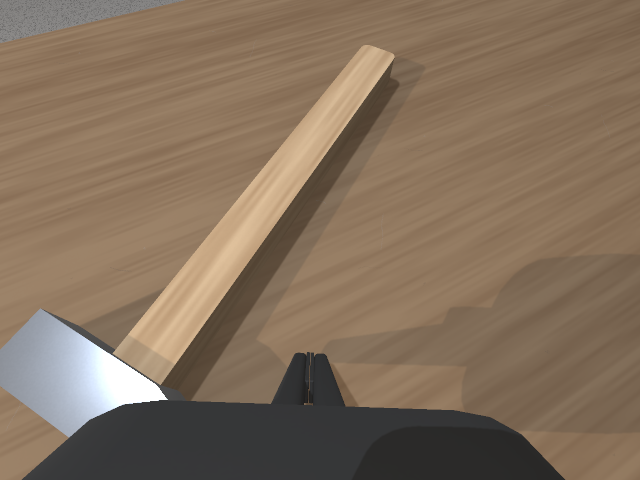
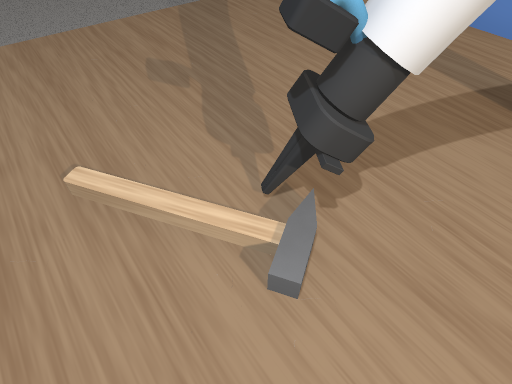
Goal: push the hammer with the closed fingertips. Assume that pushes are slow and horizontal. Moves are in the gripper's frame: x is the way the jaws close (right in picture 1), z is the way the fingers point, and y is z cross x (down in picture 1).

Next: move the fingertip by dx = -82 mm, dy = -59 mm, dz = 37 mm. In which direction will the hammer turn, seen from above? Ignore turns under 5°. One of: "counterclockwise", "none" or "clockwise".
counterclockwise
